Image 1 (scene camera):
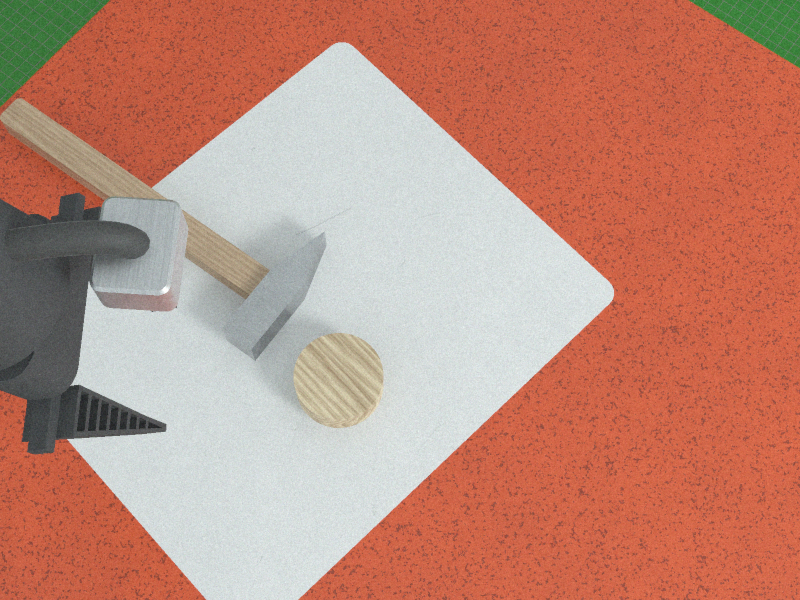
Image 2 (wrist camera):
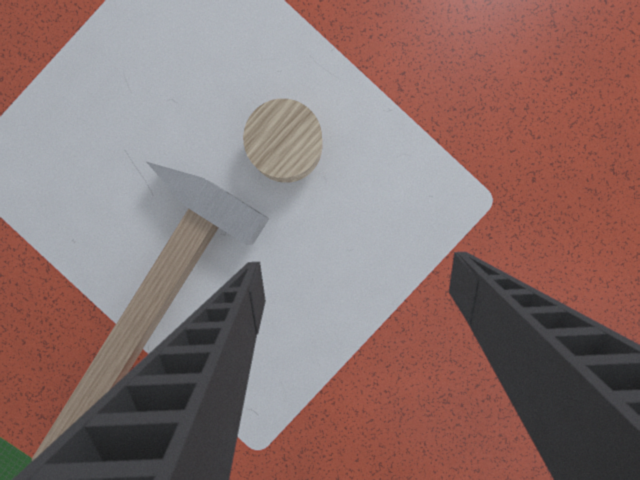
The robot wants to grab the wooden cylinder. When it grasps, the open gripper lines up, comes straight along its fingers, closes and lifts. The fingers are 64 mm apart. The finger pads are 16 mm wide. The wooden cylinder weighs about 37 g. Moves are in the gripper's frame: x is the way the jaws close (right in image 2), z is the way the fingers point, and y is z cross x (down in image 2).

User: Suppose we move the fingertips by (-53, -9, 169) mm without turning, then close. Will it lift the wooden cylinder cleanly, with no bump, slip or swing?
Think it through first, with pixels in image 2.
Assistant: Open fingertips: (225, 158) and (306, 153)
Their height above the table: 8 mm
Way in: a finger hits the wooden cylinder at (306, 169).
Answer: No.

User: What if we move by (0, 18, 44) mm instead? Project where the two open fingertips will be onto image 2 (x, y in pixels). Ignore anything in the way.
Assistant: (280, 264) and (412, 257)

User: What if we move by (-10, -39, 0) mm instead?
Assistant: (214, 168) and (434, 157)

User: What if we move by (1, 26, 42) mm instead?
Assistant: (284, 278) and (415, 272)

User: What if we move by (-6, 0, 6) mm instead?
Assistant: (248, 273) and (427, 265)
